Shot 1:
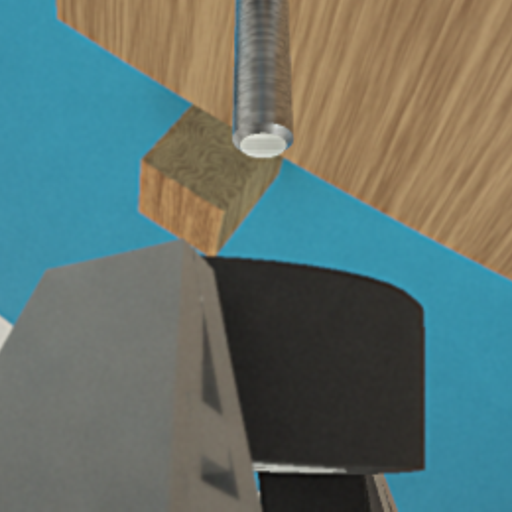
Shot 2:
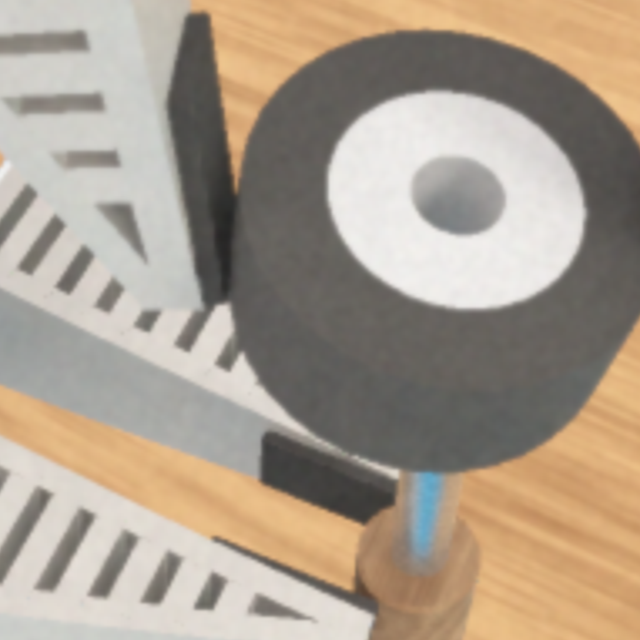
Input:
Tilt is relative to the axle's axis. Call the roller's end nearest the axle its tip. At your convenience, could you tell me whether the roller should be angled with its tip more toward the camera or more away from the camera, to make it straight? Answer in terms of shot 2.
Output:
Toward
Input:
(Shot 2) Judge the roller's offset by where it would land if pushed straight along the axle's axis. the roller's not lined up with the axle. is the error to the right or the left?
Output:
to the left
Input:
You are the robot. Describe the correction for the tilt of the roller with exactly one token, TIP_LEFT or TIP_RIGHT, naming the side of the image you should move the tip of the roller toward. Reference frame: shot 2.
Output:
TIP_RIGHT
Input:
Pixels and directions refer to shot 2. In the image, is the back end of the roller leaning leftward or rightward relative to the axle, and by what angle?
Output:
Rightward, 7°
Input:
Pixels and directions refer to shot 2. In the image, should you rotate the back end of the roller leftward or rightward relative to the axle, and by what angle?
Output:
Leftward, 7°
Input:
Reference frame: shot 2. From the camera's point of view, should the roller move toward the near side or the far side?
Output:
Toward the far side.
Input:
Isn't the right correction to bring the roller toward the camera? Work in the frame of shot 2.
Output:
No
